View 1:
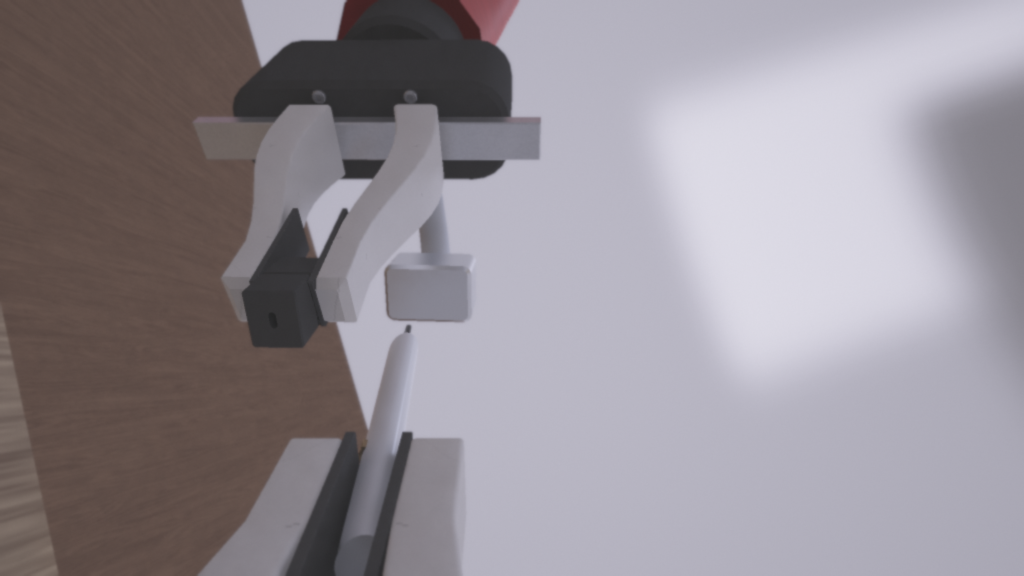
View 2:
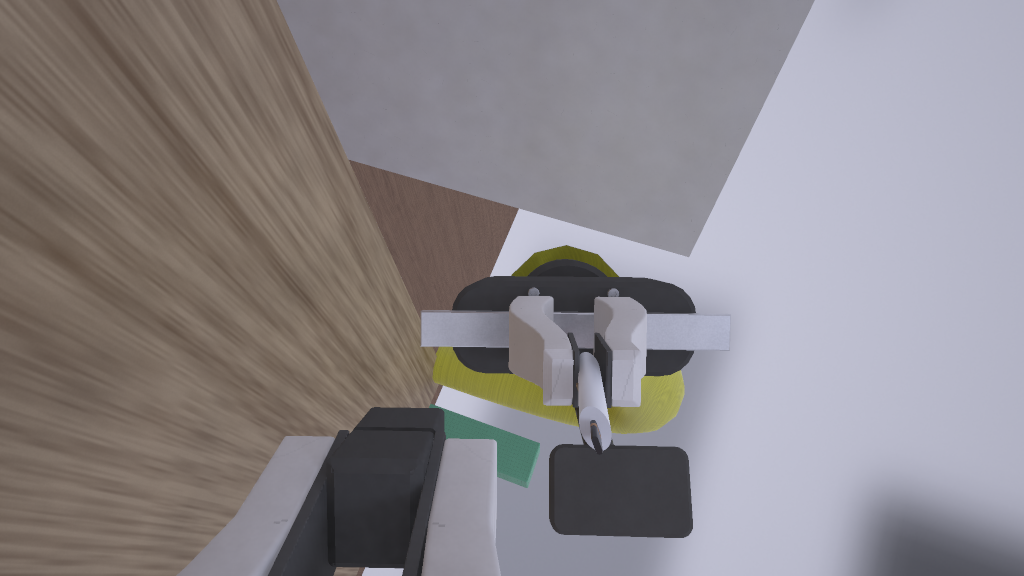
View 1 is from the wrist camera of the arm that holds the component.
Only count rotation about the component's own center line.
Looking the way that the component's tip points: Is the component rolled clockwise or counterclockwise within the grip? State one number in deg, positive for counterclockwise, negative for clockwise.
-21
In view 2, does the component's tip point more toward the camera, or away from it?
Toward
